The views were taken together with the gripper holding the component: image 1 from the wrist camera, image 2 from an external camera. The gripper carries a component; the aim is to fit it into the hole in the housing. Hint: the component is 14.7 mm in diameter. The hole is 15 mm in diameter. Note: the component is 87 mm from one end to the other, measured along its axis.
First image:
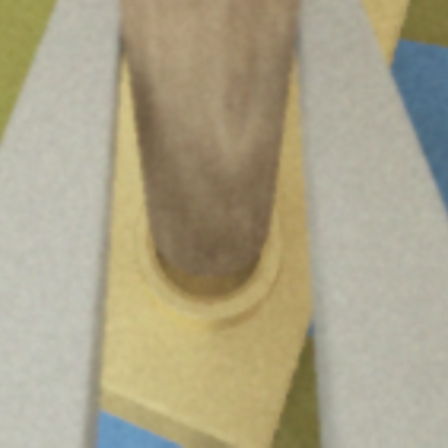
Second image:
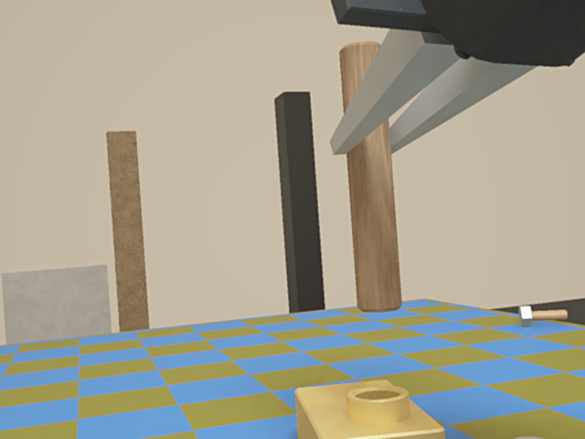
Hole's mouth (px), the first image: (208, 236)
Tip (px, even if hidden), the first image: (209, 213)
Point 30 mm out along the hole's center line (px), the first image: (208, 166)
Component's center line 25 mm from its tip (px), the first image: (209, 142)
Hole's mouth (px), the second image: (377, 392)
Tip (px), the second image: (379, 309)
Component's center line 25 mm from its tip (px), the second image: (374, 233)
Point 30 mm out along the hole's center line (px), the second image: (371, 302)
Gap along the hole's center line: 28.0 mm
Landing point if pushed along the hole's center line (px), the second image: (386, 395)
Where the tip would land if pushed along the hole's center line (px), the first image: (209, 273)
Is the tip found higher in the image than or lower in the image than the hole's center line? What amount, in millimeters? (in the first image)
4.8 mm lower
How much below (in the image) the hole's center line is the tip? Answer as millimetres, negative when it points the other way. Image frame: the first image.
4.8
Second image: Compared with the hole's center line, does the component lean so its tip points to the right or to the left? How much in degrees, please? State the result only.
0°
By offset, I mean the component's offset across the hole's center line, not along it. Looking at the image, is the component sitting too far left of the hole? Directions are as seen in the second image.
No
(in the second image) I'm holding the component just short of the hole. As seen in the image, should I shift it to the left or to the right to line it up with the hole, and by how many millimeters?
To the left, 2.8 mm
